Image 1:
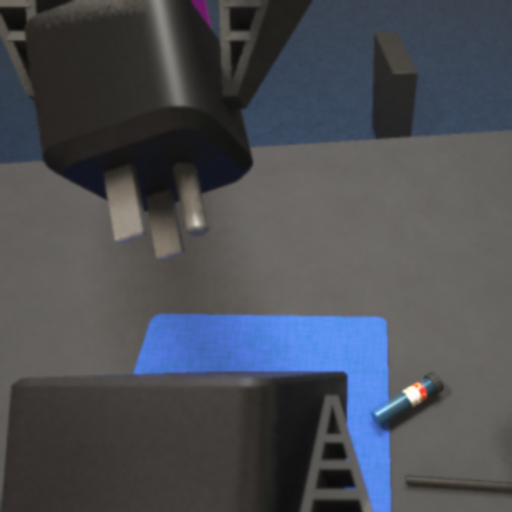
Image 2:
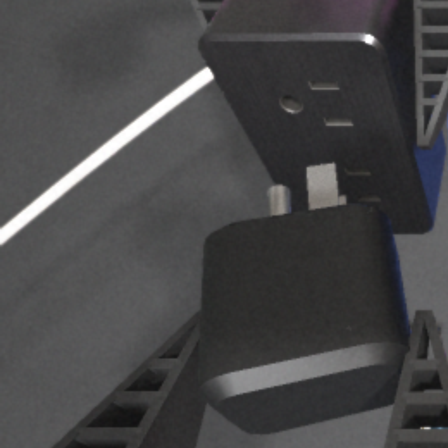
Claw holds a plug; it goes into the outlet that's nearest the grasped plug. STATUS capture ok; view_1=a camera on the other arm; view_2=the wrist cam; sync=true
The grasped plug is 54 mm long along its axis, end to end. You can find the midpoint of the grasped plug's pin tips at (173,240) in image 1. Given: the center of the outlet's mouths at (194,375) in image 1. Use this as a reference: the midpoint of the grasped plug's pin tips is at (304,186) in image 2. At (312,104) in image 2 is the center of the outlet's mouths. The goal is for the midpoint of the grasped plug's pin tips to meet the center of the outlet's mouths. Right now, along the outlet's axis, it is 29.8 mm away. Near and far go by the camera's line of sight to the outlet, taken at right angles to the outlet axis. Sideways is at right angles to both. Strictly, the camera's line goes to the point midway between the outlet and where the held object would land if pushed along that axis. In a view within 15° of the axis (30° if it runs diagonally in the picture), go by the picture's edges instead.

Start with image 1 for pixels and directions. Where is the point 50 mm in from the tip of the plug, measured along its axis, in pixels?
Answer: (136,52)
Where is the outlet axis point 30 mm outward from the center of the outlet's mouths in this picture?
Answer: (200,240)
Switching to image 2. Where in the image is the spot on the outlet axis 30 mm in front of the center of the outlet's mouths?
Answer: (280,186)
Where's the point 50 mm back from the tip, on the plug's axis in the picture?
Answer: (318,382)
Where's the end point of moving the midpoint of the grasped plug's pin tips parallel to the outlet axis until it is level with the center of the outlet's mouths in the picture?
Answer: (334,104)
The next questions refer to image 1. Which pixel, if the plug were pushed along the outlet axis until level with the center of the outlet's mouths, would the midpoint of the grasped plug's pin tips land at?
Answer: (166,375)
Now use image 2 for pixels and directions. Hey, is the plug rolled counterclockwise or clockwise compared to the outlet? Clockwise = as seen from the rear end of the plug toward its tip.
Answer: Clockwise
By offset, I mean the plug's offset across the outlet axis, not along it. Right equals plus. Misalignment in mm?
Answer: 5.1 mm
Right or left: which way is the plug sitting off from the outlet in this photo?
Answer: right
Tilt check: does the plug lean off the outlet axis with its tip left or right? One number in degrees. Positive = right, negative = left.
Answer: -17
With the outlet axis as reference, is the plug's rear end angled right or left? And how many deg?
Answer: Right, 17 deg
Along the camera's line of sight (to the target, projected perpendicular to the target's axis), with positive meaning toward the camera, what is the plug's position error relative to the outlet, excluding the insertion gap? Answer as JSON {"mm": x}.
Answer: {"mm": 3.1}
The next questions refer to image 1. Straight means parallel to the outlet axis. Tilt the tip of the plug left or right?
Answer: Left
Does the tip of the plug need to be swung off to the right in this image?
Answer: No.
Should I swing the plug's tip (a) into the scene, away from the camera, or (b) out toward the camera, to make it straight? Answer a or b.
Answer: a
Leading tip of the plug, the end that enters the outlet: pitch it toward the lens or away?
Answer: Away
